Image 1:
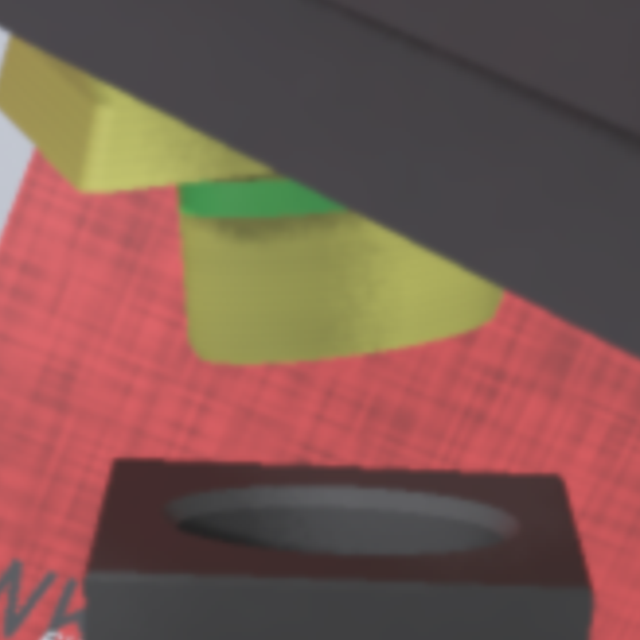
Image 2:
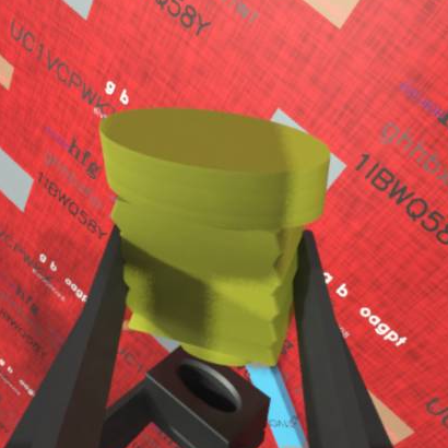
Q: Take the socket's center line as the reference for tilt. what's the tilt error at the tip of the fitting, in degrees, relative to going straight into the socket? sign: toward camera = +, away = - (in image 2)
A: +2°

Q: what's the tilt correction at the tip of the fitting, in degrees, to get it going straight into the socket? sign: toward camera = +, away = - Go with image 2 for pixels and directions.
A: -2°

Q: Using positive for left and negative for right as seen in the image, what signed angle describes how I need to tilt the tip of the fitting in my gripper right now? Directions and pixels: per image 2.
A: 3°

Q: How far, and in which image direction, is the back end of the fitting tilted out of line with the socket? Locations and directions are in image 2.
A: 3° to the left

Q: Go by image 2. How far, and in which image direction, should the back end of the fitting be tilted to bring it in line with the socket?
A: 3° to the right

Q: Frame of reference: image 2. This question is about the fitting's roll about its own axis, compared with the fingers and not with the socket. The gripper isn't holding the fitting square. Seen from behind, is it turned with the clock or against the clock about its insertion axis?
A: It's turned with the clock.

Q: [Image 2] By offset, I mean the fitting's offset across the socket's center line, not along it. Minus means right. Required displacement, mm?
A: 1.9 mm

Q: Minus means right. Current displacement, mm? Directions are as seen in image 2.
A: -1.9 mm

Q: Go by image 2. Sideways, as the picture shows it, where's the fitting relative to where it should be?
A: Too far right

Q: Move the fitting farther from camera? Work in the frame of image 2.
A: No

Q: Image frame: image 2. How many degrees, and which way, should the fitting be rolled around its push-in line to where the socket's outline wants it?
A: 21° clockwise.
